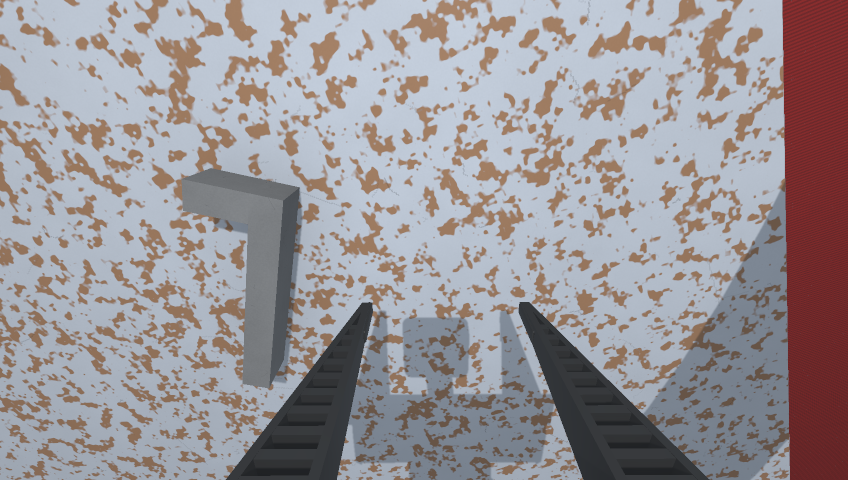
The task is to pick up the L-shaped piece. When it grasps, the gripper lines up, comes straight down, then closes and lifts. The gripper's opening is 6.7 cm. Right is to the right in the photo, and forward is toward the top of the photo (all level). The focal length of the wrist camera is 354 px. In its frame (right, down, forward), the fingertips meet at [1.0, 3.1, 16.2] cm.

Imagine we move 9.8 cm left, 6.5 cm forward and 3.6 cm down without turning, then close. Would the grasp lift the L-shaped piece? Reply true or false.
false

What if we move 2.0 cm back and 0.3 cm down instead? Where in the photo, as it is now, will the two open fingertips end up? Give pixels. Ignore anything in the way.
[375, 338] and [513, 337]

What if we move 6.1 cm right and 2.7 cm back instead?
[501, 353] and [637, 353]

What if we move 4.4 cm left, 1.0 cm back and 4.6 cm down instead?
[310, 276] and [423, 276]

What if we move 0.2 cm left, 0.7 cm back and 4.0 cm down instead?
[379, 277] and [497, 277]

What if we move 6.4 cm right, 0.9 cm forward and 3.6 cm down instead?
[498, 256] and [621, 256]

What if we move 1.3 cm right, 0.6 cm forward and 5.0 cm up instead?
[390, 378] and [598, 378]

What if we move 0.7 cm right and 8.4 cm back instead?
[393, 435] and [515, 435]
